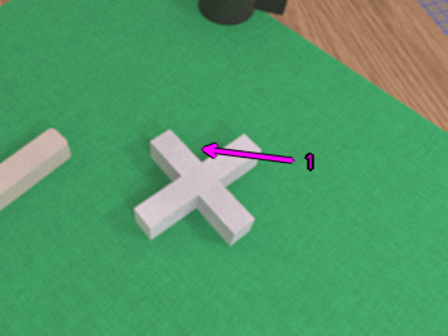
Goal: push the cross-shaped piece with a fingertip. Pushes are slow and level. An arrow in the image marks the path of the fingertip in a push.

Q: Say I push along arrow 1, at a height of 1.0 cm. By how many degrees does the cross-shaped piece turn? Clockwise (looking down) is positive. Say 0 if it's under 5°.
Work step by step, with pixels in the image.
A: The push goes from (291, 160) to (204, 149).
In the image, it goes mostly left.
The center of mass is at (198, 185).
The push's line passes above the center of mass.
Pushing left, above the center of mass, turns it counterclockwise.
Answer: -36
